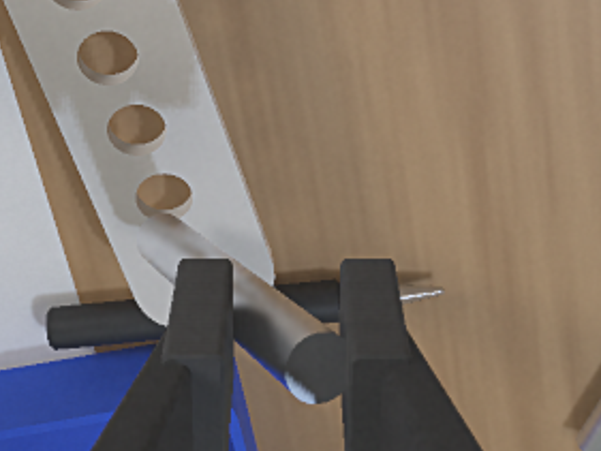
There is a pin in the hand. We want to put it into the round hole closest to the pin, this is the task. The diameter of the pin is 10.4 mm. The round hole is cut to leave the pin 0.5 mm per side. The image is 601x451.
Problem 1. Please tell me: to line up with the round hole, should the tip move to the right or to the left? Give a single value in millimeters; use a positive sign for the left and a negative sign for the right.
-0.2
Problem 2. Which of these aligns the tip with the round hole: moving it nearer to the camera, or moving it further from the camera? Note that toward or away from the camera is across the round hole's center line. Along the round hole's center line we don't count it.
nearer
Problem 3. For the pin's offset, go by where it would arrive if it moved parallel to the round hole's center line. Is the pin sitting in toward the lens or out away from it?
out
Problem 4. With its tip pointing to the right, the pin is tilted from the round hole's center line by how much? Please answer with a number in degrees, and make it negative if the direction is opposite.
-15
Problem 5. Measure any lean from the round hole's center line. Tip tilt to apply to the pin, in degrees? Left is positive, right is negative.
-15°
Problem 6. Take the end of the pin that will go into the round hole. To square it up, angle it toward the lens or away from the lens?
Toward the lens
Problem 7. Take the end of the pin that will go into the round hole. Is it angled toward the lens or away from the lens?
Away from the lens
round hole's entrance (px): [164, 197]
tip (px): [162, 239]
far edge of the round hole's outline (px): [163, 221]
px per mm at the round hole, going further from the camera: 4.2
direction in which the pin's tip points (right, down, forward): [-0.35, -0.17, 0.92]
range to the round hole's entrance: 27.4 cm
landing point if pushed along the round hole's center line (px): [162, 213]
